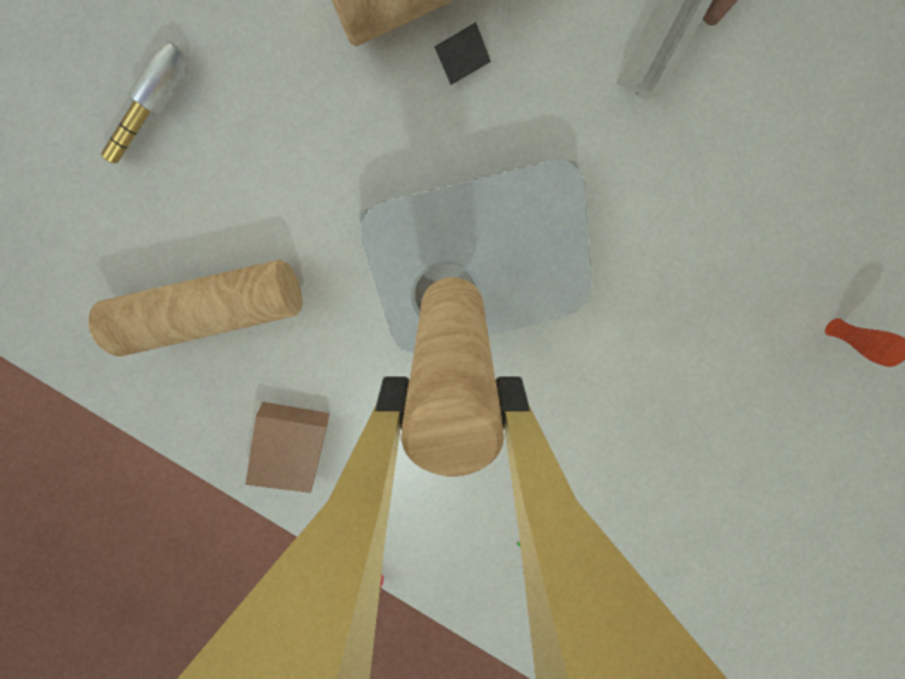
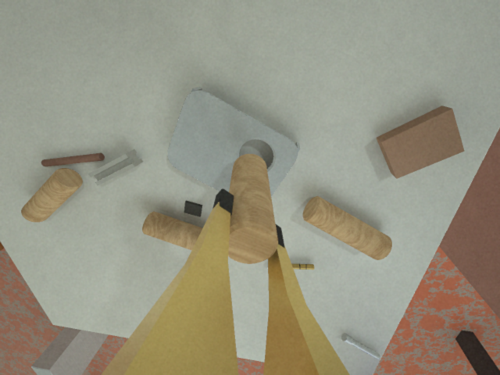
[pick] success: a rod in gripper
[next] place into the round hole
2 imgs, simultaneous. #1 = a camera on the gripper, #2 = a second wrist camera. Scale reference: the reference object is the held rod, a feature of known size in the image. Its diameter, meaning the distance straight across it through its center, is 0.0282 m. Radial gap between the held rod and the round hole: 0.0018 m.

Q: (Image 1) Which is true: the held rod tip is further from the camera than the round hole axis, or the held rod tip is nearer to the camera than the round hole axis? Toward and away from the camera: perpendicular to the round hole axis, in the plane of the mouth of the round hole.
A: nearer
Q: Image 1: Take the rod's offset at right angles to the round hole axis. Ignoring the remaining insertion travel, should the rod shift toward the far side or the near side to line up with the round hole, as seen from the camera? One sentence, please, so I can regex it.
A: It should shift toward the far side.
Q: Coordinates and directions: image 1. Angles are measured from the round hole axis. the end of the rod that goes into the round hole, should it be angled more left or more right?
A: left
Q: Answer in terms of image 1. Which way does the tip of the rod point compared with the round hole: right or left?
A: Right
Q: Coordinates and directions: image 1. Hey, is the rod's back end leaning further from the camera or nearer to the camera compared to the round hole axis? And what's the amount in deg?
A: further, 1.2°
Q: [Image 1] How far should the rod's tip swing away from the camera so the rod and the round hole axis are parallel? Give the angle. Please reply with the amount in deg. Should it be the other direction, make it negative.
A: 1.2
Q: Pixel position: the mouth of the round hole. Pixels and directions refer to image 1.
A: (446, 295)
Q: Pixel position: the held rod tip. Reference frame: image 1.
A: (452, 304)
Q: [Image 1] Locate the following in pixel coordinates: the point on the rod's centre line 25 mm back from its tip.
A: (452, 330)
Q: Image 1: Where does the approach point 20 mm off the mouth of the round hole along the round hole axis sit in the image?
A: (451, 310)
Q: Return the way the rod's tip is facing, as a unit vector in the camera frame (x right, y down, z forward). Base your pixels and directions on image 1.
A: [0.00, -0.49, 0.87]
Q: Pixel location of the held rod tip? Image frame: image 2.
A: (249, 168)
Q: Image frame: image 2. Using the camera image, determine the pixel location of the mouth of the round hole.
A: (255, 156)
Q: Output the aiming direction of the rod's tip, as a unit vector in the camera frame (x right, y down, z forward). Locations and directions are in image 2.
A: [0.00, -0.49, 0.87]
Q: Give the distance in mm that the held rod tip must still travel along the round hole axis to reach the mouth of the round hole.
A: 22.0 mm
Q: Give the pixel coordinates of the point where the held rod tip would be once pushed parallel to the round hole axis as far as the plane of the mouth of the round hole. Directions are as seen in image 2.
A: (253, 159)
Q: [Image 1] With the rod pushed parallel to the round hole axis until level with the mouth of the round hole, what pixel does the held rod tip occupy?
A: (446, 289)
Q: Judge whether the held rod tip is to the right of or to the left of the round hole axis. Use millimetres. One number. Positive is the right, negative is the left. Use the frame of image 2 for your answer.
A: -1.4
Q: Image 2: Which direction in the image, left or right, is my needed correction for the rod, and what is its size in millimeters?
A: Right, 1.4 mm
